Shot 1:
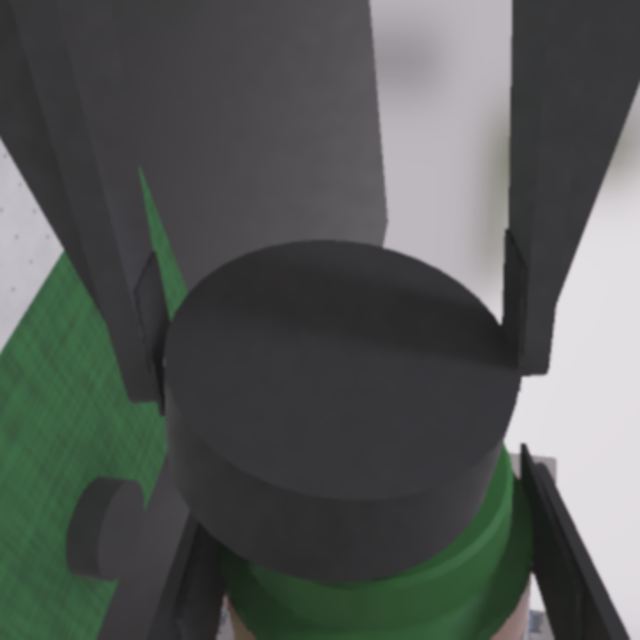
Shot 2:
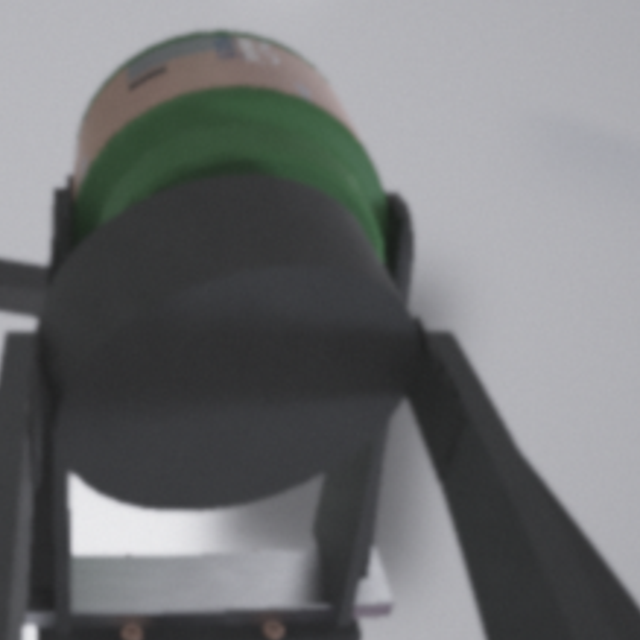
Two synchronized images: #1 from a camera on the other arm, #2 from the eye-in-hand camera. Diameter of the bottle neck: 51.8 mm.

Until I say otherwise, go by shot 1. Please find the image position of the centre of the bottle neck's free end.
[371, 461]
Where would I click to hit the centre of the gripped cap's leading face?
[332, 426]
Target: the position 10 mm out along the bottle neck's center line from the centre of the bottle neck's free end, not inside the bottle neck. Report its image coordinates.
[368, 419]
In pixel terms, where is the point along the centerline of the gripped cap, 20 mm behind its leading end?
[345, 346]
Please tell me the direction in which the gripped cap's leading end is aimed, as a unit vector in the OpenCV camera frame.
[-0.13, 0.82, 0.56]
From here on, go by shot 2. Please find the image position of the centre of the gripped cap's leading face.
[210, 314]
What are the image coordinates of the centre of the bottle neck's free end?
[242, 284]
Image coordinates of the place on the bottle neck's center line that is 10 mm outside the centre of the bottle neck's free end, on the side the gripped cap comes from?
[250, 319]
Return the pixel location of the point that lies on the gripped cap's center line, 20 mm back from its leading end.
[244, 406]
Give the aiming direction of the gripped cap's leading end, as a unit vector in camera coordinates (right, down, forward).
[-0.17, -0.71, 0.69]
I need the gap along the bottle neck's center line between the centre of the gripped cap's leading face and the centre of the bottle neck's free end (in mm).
9 mm
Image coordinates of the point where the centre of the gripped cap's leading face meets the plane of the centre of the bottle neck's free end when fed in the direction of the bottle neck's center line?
[205, 283]
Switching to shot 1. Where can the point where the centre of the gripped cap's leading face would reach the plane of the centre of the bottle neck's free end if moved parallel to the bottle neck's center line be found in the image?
[336, 462]
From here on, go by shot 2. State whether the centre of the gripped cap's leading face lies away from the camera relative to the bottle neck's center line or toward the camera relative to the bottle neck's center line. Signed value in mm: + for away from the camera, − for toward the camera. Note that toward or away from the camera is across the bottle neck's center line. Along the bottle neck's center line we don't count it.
-2
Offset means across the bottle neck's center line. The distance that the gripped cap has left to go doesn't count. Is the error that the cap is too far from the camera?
No
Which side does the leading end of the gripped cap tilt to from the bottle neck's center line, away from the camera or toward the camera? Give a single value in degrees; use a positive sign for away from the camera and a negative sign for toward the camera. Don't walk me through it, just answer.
-10
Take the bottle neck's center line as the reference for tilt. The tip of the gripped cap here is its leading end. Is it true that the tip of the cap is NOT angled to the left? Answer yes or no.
no
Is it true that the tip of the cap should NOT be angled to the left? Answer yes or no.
yes
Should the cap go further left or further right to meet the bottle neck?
right
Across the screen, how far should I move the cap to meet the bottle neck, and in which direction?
6 mm to the right
